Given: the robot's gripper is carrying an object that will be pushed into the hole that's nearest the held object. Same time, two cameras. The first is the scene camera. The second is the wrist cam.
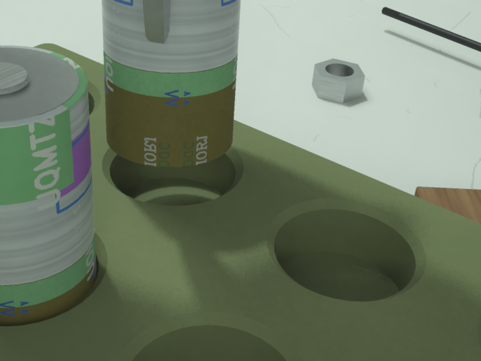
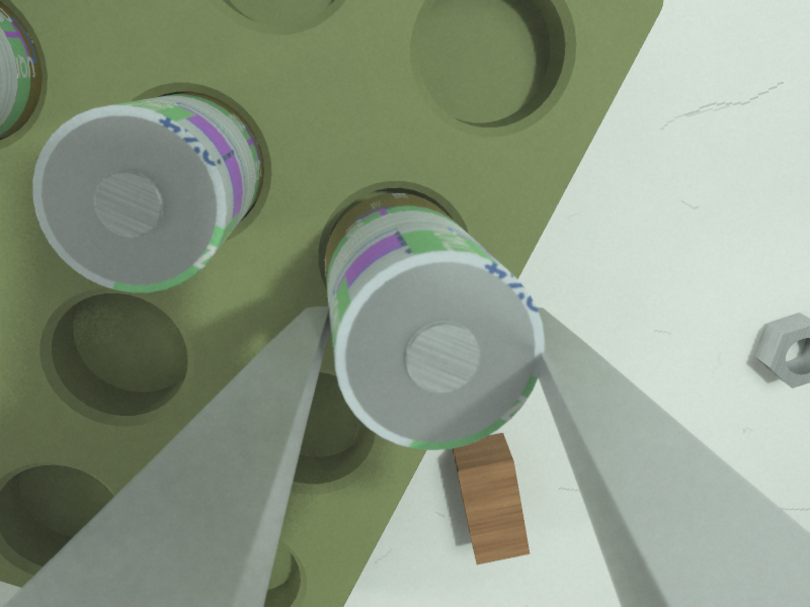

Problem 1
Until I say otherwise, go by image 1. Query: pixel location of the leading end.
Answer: [170, 138]
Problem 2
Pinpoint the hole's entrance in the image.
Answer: [173, 163]
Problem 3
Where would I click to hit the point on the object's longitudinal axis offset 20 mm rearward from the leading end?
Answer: [170, 66]
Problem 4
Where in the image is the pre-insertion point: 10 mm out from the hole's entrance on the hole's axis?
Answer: [174, 131]
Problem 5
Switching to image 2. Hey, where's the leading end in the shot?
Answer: [395, 262]
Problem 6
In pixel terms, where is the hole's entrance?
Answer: [395, 257]
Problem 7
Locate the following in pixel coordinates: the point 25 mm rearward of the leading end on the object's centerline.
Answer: [409, 291]
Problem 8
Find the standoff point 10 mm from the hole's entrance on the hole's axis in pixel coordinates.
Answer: [397, 268]
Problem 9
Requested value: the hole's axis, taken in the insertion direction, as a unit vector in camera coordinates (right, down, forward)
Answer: [-0.06, -0.32, 0.95]
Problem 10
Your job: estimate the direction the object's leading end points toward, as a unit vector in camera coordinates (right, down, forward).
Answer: [-0.13, -0.29, 0.95]
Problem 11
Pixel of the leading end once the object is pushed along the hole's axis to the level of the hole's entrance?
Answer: [393, 254]
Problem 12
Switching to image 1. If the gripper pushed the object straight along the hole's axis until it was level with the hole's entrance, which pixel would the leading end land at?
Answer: [169, 163]
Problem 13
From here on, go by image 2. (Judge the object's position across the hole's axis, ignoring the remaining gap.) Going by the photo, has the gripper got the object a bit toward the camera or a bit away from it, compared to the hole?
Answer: A bit toward the camera, 1 mm.
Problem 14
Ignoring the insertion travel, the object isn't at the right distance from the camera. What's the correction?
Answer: Move it farther from the camera.
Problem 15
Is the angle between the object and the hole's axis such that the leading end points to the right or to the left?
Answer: left
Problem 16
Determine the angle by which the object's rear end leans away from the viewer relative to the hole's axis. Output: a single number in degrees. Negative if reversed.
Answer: -1.0
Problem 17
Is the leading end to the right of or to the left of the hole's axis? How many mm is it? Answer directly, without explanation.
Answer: 0 mm
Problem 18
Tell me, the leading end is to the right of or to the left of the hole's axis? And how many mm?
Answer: 0 mm
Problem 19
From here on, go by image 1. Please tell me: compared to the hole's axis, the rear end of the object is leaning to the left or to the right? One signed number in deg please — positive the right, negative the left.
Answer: -0.6
